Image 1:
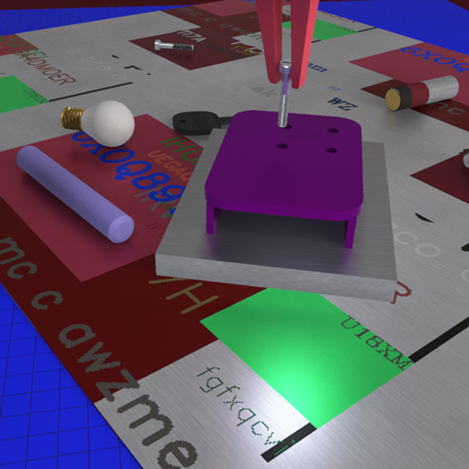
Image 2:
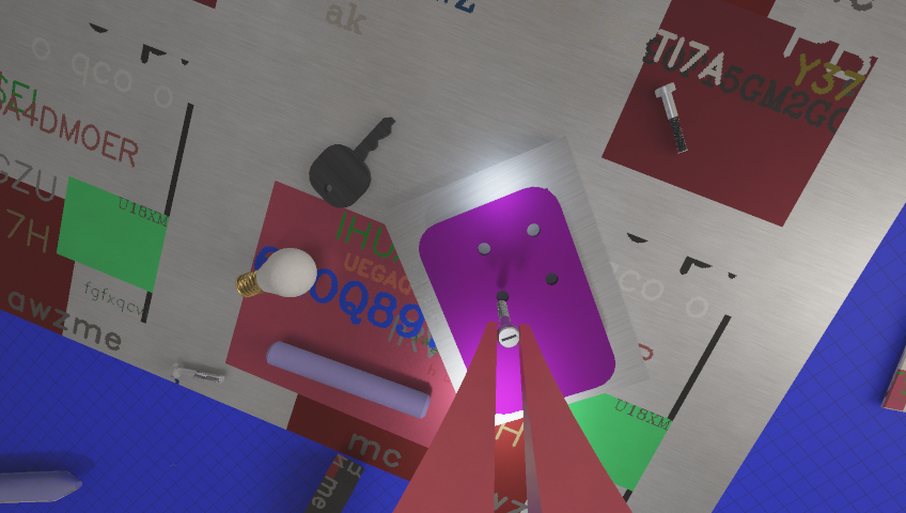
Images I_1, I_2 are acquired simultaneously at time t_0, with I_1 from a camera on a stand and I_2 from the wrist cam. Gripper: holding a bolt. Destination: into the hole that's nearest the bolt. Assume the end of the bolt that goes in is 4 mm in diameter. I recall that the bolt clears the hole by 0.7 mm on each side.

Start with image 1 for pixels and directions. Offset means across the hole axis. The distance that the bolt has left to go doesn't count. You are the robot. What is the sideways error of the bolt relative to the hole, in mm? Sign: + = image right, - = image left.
-0.7 mm
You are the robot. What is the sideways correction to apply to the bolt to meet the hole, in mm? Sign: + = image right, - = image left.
+0.7 mm
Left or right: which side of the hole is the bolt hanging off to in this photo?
left
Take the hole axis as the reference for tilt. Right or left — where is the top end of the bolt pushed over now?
It is pushed over to the right.
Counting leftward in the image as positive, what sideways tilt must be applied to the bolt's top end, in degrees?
2°
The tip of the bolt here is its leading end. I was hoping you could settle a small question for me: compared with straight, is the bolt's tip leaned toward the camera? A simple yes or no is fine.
No
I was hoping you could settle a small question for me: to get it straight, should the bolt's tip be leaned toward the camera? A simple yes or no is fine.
Yes
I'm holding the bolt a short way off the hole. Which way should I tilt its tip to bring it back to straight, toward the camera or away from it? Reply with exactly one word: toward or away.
toward
